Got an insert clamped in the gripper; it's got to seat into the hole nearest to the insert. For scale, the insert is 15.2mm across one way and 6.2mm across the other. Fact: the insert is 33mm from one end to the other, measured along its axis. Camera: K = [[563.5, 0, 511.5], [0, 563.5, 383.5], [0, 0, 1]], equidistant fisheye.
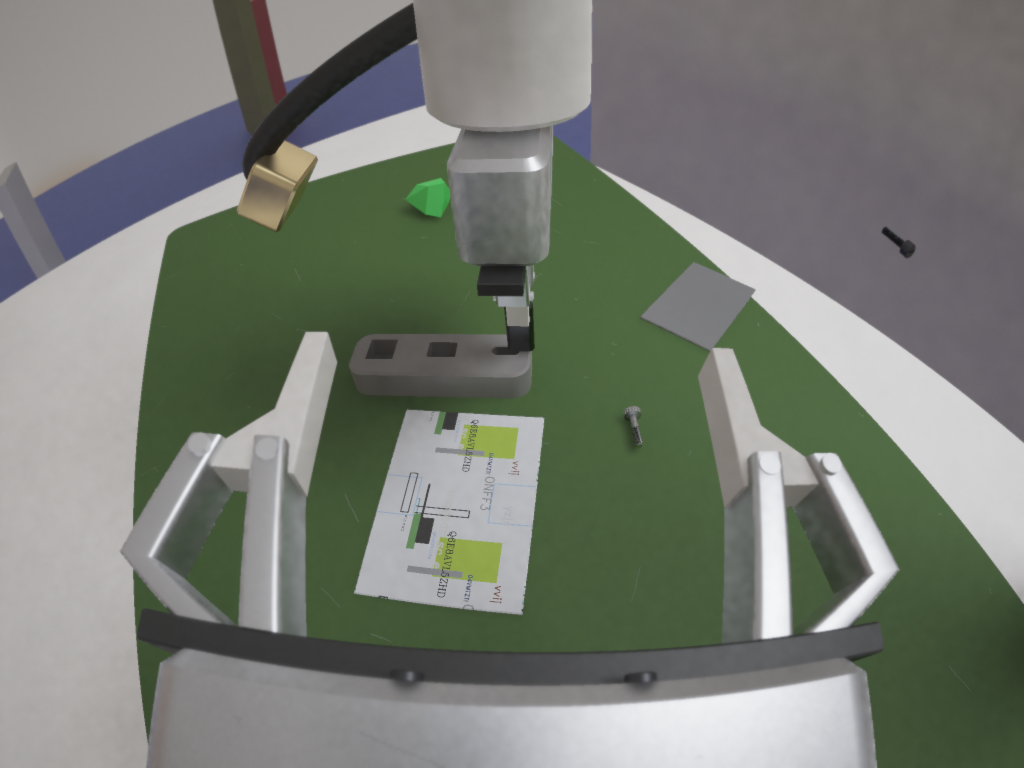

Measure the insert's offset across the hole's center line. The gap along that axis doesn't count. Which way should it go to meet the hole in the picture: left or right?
Left
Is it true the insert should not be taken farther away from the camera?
No
